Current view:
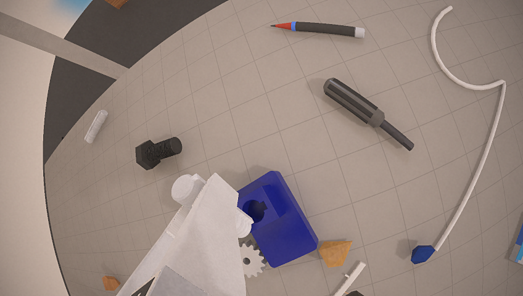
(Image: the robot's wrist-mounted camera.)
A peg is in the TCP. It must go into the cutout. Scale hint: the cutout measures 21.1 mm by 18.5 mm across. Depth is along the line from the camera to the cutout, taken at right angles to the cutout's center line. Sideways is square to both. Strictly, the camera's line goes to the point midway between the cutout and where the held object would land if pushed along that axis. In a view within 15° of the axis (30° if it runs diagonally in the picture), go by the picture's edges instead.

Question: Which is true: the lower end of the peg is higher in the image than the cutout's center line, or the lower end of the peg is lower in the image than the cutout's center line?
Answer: Lower
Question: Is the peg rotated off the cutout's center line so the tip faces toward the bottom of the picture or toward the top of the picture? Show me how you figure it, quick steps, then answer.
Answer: Tip at (242, 228)
50 mm back along its center line: (203, 202)
If it were straight, that would be at (206, 247)
The difference has a component of 42.3 px toward the top of the picture
At about 1.7 px/mm, that's 42.3 / 1.7 = 24.9 mm
Its back end leans asin(24.9 / 50) = 30° that way, so its tip points toward the bottom of the picture
Answer: Down
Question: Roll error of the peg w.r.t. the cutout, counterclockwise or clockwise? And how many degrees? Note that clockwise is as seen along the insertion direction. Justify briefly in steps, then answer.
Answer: Across its tip, its midline runs from (234, 234) to (251, 222)
Matched to the cutout, that would run from (233, 232) to (251, 224)
So it's rolled about 11° counterclockwise
Answer: Counterclockwise, 11 deg
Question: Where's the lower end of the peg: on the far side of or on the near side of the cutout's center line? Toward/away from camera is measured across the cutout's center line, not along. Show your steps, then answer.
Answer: Tip at (242, 228), cutout at (252, 211)
Gap along the axis ≈ 4.7 mm
Pushed straight in, it lands at (244, 227)
Its miss has a component of 14.0 px to the far side
Scale that way ≈ 1.14 px/mm
Offset = 14.0 / 1.14 = 12.3 mm
Answer: Far side
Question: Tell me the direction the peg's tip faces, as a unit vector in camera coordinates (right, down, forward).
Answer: [0.40, 0.58, 0.71]
